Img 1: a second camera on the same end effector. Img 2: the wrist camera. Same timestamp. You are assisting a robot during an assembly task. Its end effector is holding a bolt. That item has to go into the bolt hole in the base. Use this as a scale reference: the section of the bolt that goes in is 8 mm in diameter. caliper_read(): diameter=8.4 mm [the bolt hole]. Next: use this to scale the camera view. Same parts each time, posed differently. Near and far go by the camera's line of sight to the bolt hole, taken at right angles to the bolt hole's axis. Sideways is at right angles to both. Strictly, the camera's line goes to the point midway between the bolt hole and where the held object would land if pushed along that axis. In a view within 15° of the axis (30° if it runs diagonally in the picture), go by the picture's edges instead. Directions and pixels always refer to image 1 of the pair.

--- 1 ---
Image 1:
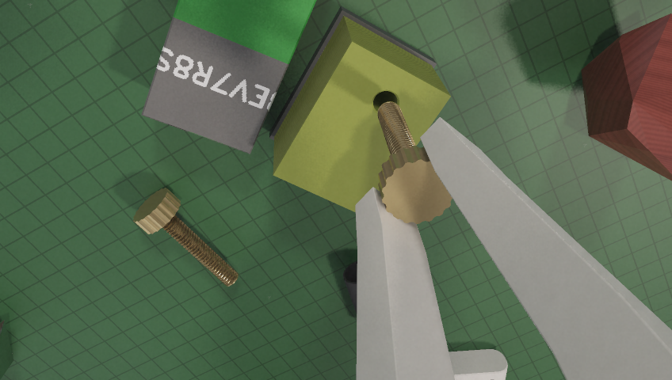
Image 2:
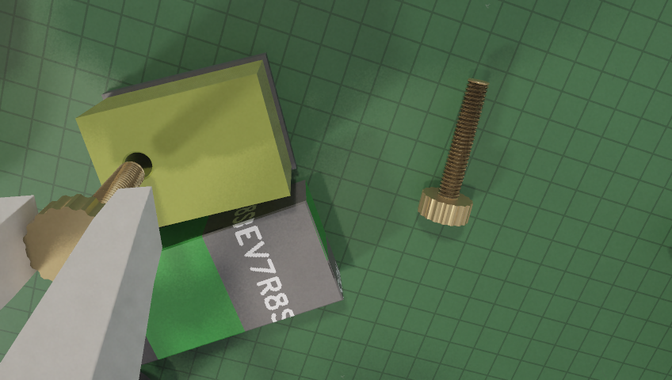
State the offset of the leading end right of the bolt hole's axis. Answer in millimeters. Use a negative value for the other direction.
0
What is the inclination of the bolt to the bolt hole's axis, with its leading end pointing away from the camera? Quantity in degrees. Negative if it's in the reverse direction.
0
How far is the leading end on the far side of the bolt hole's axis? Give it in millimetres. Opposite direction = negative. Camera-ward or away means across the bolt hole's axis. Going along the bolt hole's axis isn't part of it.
0
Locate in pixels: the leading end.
(388, 112)

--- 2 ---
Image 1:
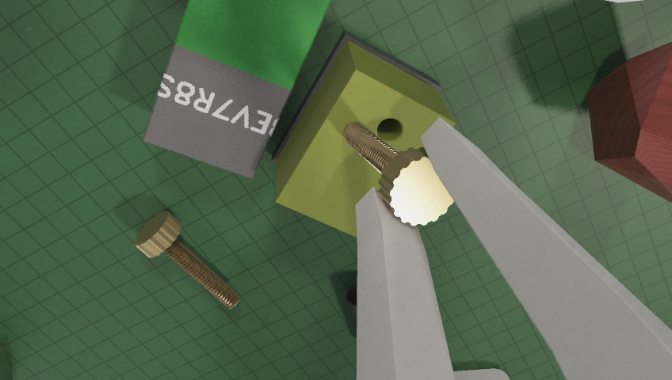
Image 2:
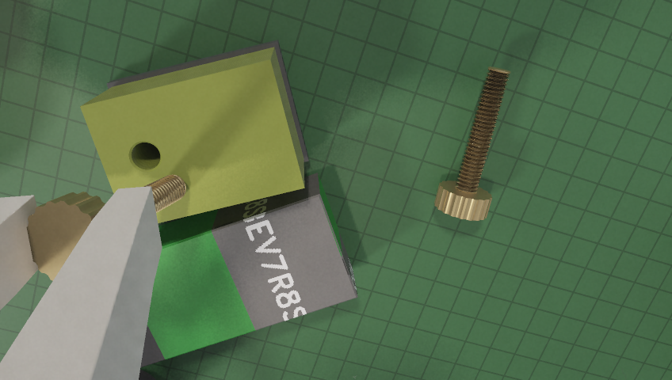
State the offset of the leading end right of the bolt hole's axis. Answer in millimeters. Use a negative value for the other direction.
-11
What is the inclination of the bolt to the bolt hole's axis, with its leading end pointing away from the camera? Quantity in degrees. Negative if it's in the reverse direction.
+3
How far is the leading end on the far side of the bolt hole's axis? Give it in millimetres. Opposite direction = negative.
-4
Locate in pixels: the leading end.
(354, 133)

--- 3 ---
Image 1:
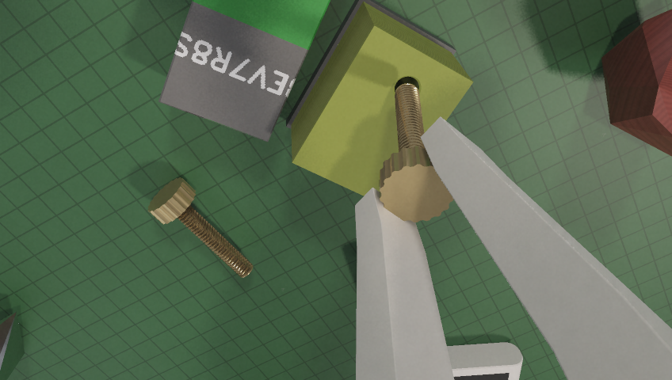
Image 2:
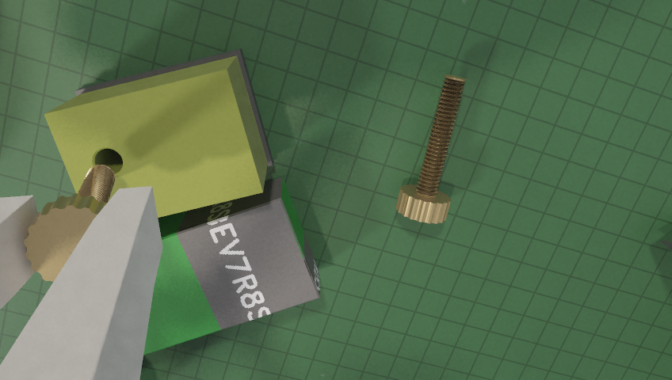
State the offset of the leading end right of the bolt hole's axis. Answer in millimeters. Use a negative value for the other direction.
-1
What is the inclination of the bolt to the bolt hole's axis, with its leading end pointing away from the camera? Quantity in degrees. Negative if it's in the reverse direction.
-4
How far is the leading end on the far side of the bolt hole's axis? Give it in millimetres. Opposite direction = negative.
-2
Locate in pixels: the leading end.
(406, 93)

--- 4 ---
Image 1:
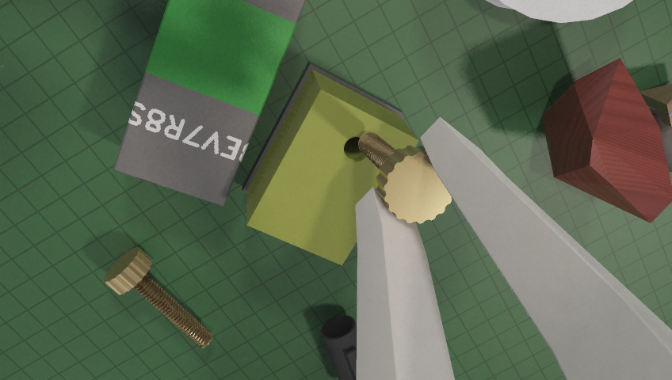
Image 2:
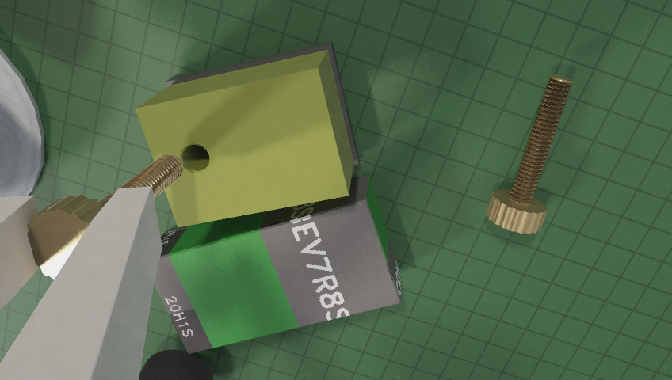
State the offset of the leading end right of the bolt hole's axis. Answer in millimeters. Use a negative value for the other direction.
+5
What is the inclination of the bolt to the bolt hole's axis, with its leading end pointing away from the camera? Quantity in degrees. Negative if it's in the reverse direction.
+3
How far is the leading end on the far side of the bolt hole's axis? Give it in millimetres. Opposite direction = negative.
-2
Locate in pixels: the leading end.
(369, 143)

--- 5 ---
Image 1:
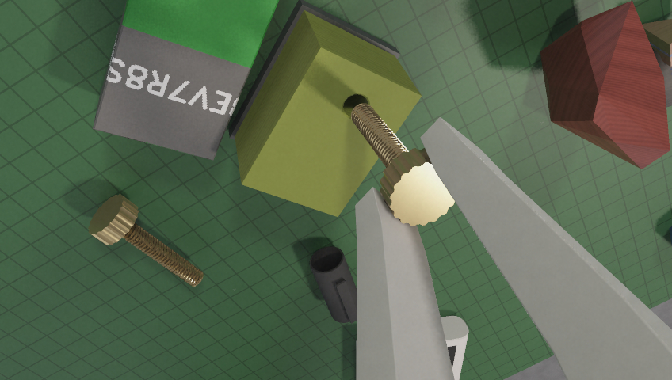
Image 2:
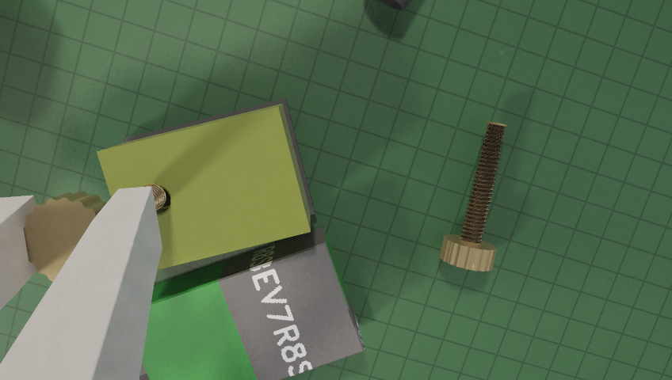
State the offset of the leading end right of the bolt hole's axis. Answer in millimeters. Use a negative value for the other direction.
+1
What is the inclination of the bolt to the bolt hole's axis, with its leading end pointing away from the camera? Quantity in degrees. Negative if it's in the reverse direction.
+3
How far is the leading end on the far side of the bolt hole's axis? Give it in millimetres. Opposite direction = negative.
+2
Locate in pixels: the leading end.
(361, 113)
